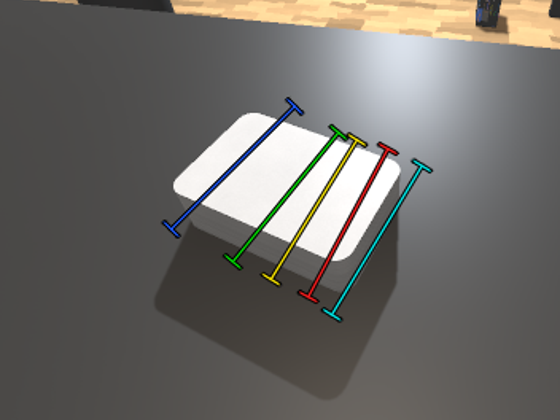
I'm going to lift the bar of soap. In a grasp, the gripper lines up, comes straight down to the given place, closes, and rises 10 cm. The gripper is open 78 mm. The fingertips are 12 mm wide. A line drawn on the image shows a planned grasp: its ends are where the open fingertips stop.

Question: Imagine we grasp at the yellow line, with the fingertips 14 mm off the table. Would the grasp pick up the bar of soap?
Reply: Yes.
